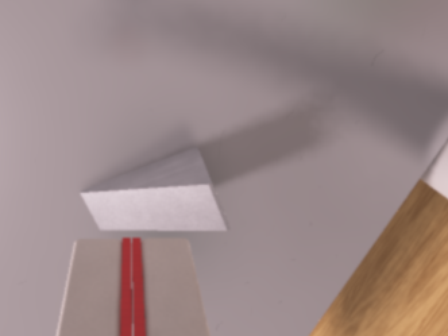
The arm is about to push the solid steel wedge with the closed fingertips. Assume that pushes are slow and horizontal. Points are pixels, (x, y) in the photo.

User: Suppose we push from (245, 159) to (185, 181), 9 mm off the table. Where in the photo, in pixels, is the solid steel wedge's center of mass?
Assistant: (166, 195)

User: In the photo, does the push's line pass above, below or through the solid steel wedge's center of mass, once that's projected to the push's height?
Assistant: Through it

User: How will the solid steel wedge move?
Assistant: It slides along with almost no turn.
